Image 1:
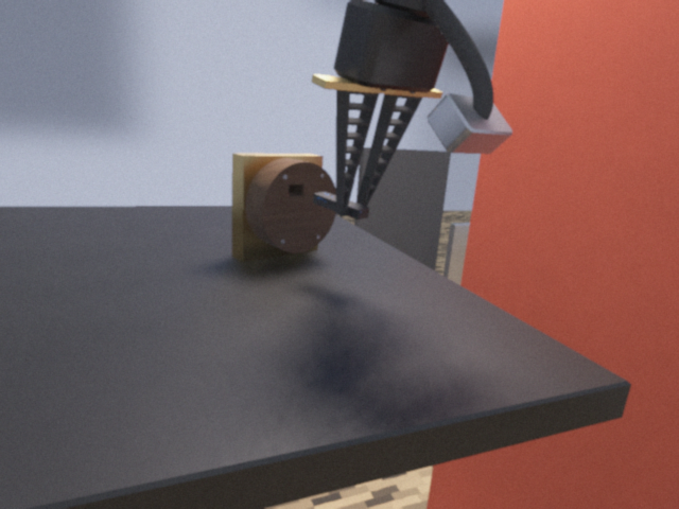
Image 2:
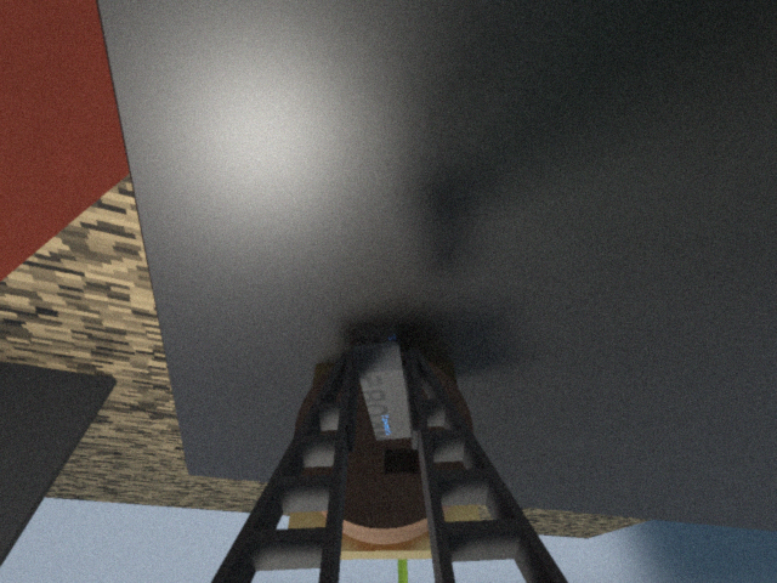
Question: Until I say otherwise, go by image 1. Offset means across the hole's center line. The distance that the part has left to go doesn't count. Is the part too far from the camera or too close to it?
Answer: Too far from the camera, by 4.3 mm.

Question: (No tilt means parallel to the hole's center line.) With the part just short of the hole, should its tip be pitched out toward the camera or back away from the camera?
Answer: Back away from the camera

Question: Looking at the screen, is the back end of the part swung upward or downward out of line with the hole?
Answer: downward
